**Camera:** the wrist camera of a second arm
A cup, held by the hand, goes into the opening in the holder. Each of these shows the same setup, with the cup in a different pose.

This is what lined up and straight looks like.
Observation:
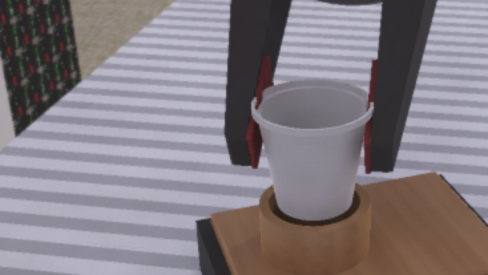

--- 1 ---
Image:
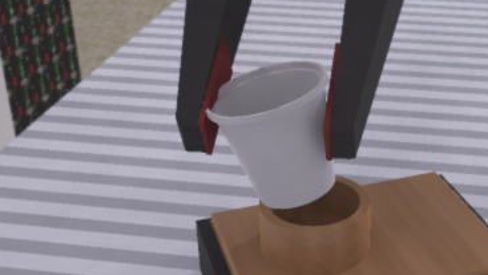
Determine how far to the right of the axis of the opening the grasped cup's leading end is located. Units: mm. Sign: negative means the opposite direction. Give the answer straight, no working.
-5.1
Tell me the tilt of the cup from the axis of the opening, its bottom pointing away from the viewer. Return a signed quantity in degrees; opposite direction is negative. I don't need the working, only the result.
-2
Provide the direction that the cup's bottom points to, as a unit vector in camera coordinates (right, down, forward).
[0.25, 0.88, 0.40]

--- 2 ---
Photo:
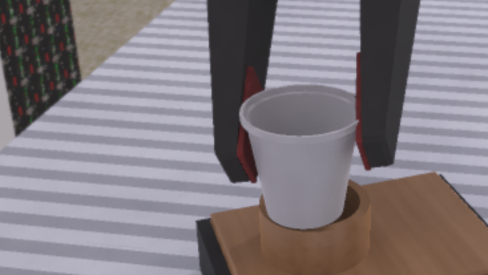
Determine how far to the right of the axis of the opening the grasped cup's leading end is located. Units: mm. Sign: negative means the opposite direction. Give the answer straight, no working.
-3.0
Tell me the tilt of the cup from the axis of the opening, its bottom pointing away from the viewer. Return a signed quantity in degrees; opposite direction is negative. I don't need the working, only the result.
0
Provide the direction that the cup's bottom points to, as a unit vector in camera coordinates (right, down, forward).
[0.00, 0.91, 0.42]

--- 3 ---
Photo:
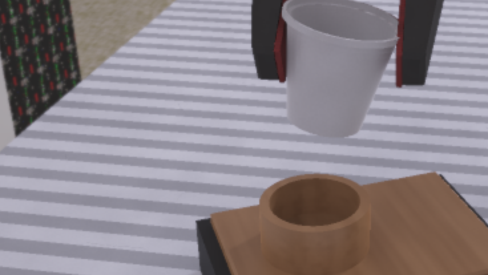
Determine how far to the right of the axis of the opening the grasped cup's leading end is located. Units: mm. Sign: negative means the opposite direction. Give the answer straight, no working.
3.4
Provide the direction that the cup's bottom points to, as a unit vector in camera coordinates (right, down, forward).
[-0.20, 0.89, 0.41]

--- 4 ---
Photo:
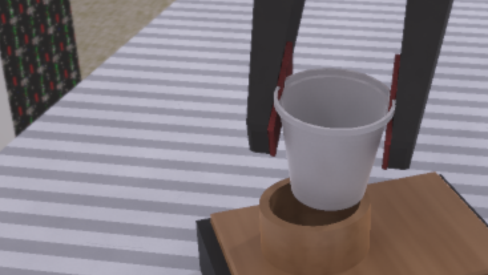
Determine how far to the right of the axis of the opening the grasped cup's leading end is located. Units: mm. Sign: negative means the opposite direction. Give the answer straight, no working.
4.4
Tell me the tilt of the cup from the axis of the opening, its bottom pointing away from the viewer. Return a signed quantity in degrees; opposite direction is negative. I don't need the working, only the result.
6
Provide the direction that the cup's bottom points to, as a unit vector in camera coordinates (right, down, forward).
[-0.08, 0.85, 0.51]

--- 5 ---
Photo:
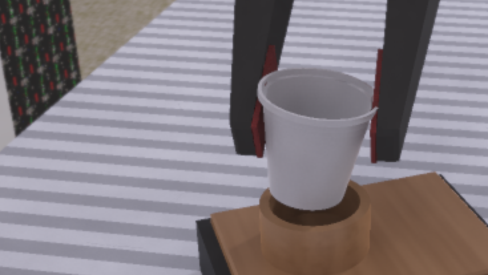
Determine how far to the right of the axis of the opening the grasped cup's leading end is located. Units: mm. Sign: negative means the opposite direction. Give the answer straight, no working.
-2.5
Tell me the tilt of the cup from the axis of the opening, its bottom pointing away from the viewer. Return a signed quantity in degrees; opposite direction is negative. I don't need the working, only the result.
1
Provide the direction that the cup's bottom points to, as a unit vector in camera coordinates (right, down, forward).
[-0.14, 0.89, 0.42]

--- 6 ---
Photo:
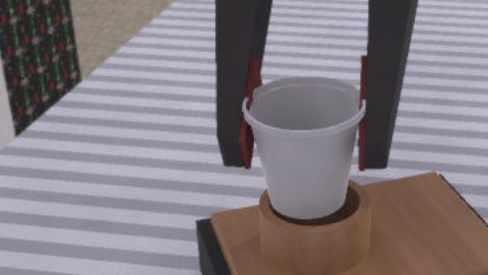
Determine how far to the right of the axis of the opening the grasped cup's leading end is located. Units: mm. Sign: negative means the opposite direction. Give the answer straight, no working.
-2.1
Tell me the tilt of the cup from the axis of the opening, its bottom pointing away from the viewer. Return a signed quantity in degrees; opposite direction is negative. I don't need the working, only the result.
2
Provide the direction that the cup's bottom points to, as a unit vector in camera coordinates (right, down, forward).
[0.00, 0.89, 0.46]

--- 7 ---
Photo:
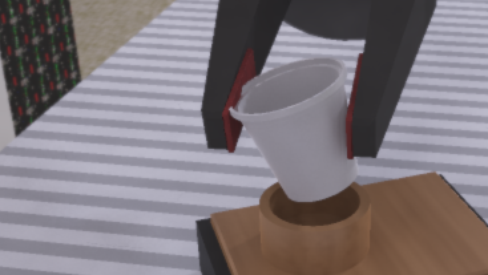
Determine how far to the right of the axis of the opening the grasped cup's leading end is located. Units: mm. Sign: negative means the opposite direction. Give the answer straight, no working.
2.5
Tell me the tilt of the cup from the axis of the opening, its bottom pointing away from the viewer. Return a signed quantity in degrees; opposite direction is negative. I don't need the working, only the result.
-2
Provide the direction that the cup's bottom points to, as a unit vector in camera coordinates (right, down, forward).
[0.30, 0.87, 0.39]
